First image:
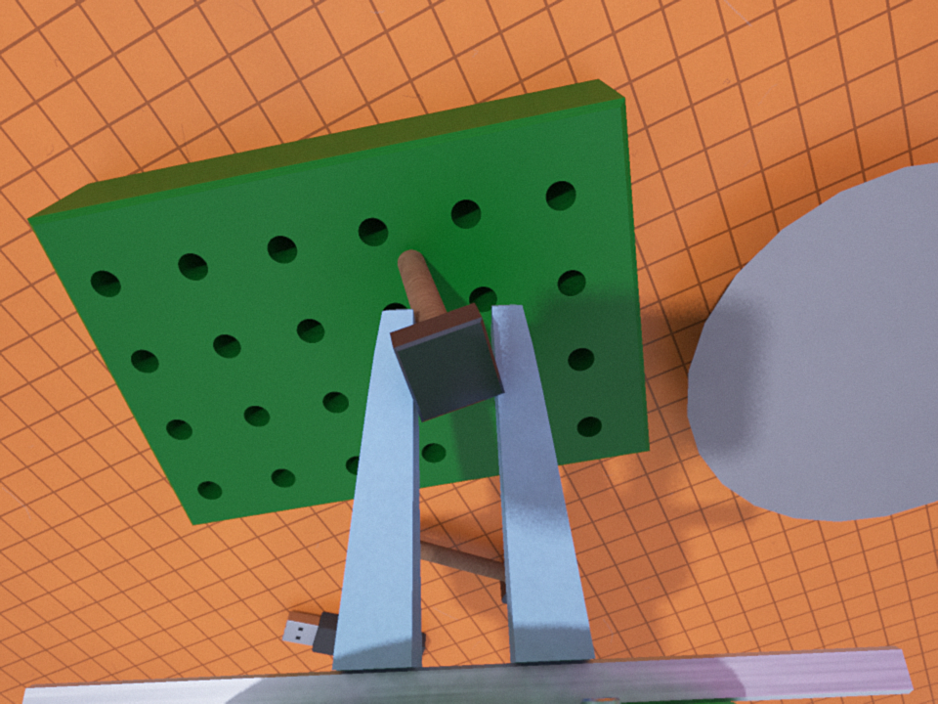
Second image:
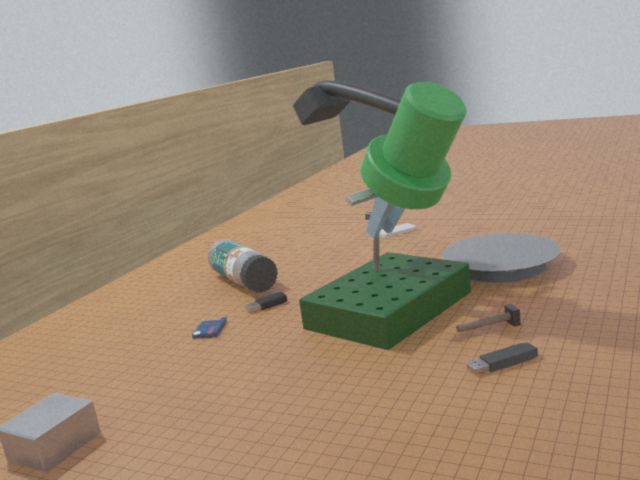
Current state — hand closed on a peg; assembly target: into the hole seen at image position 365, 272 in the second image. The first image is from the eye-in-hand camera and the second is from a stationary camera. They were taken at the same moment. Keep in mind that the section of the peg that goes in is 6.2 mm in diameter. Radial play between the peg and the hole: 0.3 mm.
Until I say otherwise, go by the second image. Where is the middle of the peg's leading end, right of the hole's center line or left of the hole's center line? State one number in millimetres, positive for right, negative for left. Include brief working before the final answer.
Tip at [376, 268], hole at [365, 272]
Gap along the axis ≈ 2.5 mm
Pushed straight in, it lands at [376, 271]
Its miss has a component of 11.2 px right
Scale that way ≈ 1.06 px/mm
Offset = 11.2 / 1.06 = 10.6 mm
So: +10.6
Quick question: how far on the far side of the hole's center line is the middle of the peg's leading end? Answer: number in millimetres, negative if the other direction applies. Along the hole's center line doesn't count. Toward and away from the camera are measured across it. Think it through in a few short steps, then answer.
The second image: tip at [376, 268], hole at [365, 272]
The first image: tip at [411, 262], hole at [373, 232]
Let g be the gap along the axis, d the offset away from the second image's camera, and s the offset to the right in the second image
s ≈ 10.6 mm
In the second image it looks 2.4 mm out along the axis: 0.94 g + 0.34 d = 2.4
In the first image it looks 3.9 mm out along the axis: 0.35 g - 0.88 d + 0.32 s = 3.9
Solving: g = 2.4 mm, d = 0.4 mm
So: +0.4
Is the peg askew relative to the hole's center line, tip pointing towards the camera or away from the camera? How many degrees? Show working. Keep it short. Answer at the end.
If it were straight, the peg would be seen about 70° from end-on
It's seen about 79° from end-on
Its tail end leans 79 - 70 = 9° away from the camera, so its tip points towards the camera
So: Towards, 9°
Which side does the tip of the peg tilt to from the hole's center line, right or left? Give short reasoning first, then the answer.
Tip at [376, 268]
20 mm back along its center line: [376, 247]
If it were straight, that would be at [374, 248]
The difference has a component of 2.1 px right
At about 1.07 px/mm, that's 2.1 / 1.07 = 2.0 mm
Its tail end leans asin(2.0 / 20) = 6° that way, so its tip points left
So: Left
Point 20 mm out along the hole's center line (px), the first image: [363, 266]
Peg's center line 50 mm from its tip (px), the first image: [447, 362]
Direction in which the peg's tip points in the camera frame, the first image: [-0.20, -0.44, 0.88]
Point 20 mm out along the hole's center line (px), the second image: [363, 252]
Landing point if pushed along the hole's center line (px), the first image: [411, 258]
